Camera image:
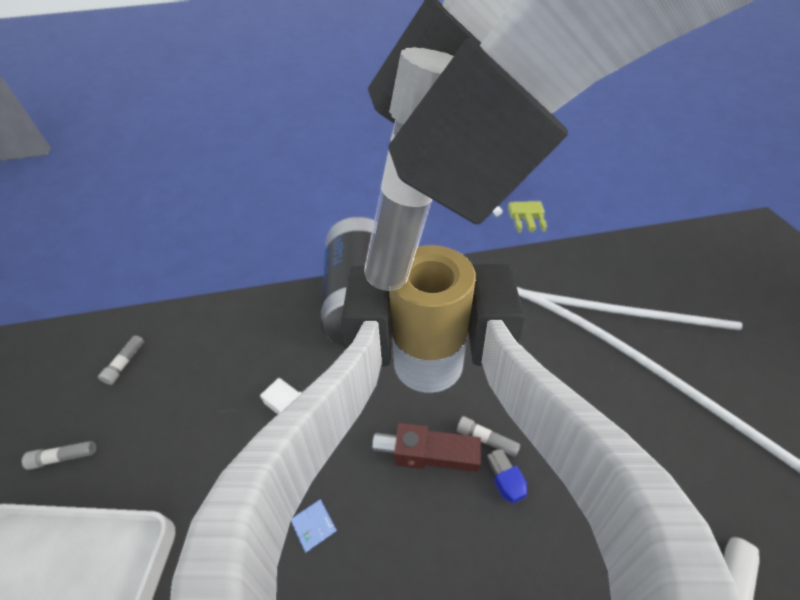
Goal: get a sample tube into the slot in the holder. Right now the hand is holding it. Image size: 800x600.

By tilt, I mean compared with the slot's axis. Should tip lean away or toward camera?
away
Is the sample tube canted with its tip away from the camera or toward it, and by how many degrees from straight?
Tip toward the camera, 4°
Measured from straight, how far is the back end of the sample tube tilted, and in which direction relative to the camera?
4°, away from the camera
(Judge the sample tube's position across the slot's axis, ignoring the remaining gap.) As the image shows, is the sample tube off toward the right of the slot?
No
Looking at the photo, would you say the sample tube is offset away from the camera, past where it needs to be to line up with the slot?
No
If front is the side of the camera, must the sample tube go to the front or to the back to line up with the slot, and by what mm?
To the back, 2 mm.
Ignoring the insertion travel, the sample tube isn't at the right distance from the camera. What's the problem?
It's too close to the camera.
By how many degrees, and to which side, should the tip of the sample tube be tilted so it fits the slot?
14° to the right
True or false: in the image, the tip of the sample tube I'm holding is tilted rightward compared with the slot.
False
